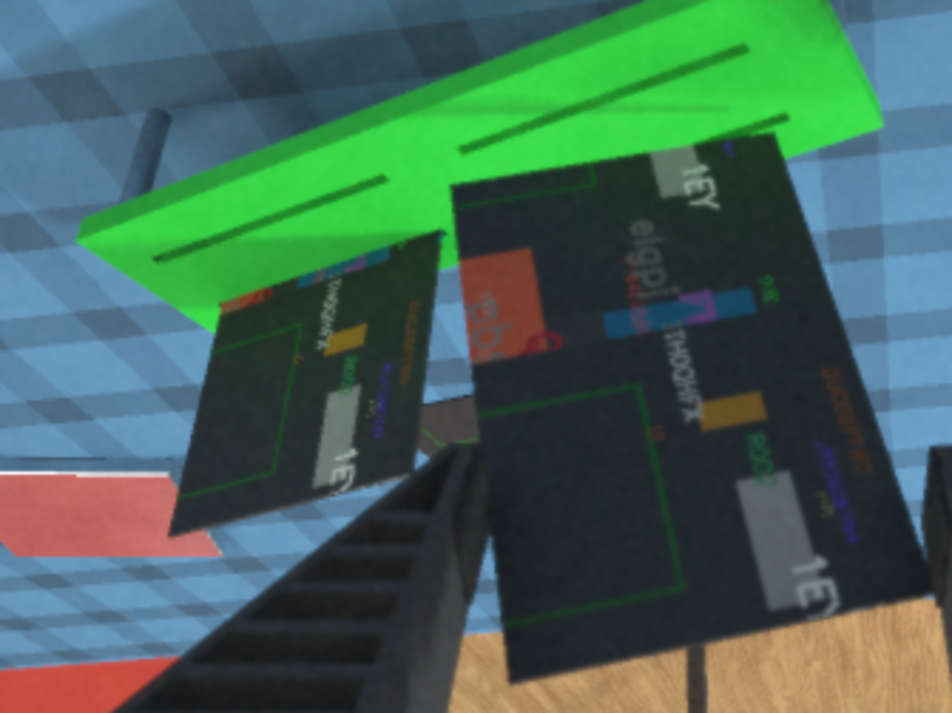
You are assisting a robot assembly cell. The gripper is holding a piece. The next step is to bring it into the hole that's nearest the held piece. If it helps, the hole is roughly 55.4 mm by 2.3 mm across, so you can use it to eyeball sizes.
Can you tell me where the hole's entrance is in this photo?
(596, 102)
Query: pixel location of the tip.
(614, 158)
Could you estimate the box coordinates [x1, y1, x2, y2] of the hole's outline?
[454, 42, 750, 155]
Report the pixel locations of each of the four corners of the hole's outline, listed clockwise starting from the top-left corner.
(454, 147), (744, 42), (750, 52), (462, 155)
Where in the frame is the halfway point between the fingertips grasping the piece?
(705, 484)
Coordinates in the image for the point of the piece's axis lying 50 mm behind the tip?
(672, 403)
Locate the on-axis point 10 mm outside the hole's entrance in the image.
(594, 146)
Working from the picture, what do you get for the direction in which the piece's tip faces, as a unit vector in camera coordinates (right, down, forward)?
[-0.21, -0.78, 0.59]
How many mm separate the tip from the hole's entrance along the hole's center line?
10.6 mm
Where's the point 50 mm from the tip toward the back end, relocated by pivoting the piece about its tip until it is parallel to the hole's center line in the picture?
(607, 424)
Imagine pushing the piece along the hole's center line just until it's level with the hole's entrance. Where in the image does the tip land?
(615, 111)
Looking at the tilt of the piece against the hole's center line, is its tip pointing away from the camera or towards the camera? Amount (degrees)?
away, 5°
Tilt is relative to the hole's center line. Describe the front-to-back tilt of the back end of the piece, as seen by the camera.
Leaning toward the camera
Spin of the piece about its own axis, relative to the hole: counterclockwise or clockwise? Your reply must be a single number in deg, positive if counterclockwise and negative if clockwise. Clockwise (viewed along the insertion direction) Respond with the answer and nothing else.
-24
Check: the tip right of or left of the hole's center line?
right
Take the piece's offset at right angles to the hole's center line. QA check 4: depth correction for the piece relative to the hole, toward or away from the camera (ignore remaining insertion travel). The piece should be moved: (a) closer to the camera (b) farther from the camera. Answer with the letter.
a
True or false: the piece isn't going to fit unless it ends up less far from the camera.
True
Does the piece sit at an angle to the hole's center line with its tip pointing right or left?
left
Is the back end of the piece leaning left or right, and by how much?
Right, 10°
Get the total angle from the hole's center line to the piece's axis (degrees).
12°
